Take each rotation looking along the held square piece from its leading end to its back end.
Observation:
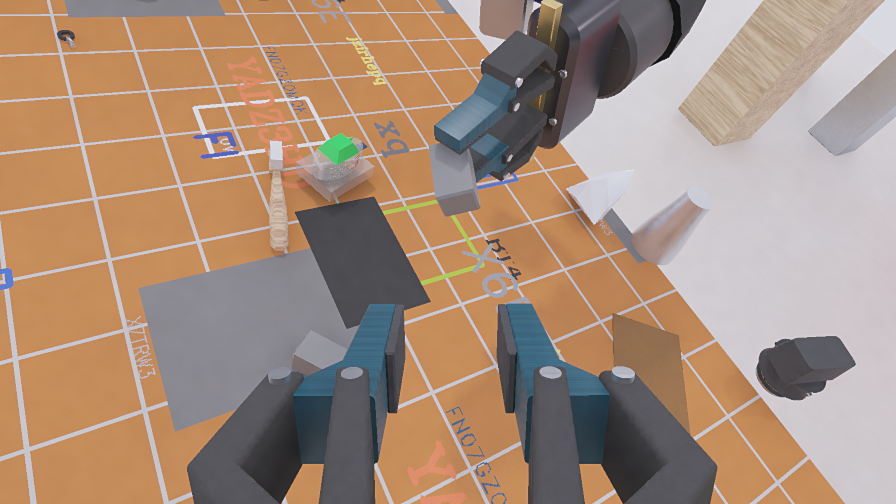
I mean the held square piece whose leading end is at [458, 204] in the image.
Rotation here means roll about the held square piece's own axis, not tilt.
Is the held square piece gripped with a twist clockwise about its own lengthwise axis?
no
